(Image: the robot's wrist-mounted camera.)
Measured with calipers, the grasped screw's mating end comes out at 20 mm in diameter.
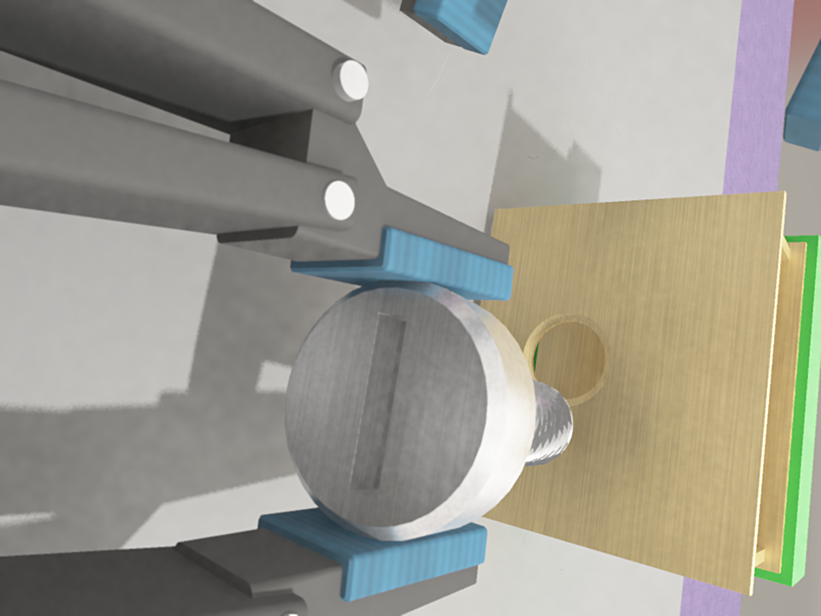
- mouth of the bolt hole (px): (565, 359)
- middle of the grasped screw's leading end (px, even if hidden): (533, 422)
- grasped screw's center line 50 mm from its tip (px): (438, 410)
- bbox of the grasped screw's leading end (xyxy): [497, 384, 571, 461]
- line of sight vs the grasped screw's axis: 19 degrees
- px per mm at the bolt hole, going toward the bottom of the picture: 3.9
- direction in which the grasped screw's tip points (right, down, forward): [0.49, 0.20, 0.85]
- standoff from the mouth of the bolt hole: 12.7 mm
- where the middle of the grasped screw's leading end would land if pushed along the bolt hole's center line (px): (556, 426)
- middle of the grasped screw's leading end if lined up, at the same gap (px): (543, 351)
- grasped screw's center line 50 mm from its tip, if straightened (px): (405, 402)

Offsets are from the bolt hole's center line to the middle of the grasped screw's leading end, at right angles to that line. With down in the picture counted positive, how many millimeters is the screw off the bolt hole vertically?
17.1 mm

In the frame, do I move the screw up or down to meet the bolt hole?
up

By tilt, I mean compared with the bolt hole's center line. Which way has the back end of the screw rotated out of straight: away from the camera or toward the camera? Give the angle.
Toward the camera, 8°

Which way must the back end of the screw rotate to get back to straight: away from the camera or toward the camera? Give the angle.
Away from the camera, 8°
